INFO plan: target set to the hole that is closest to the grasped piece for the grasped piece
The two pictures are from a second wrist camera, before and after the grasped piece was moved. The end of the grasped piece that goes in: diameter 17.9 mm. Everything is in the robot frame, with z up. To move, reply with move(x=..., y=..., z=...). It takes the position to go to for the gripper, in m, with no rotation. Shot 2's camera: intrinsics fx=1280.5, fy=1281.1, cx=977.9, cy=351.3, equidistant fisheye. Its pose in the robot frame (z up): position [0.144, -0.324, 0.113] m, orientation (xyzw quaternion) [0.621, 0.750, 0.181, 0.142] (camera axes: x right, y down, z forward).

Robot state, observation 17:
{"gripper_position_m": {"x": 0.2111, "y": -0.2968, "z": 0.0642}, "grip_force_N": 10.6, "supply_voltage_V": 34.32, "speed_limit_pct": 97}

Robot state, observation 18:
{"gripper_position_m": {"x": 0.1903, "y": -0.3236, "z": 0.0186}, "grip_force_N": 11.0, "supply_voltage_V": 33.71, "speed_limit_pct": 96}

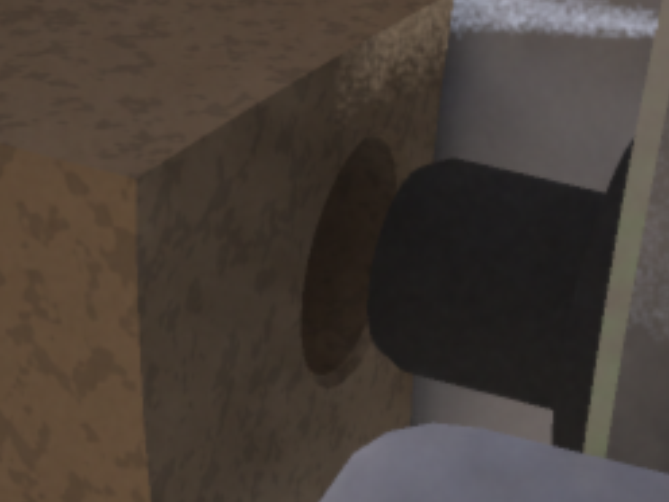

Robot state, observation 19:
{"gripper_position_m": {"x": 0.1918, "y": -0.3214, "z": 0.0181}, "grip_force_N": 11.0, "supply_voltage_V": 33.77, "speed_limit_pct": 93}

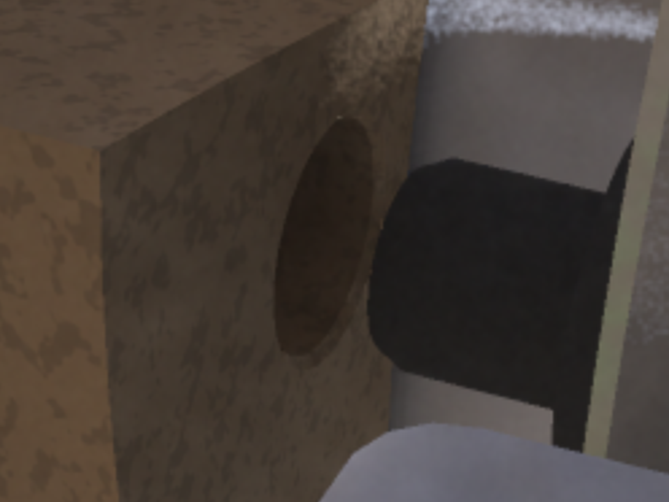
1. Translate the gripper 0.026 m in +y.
move(x=0.1918, y=-0.2954, z=0.0181)
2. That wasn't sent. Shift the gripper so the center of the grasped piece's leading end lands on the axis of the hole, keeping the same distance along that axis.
move(x=0.1918, y=-0.3214, z=0.0180)
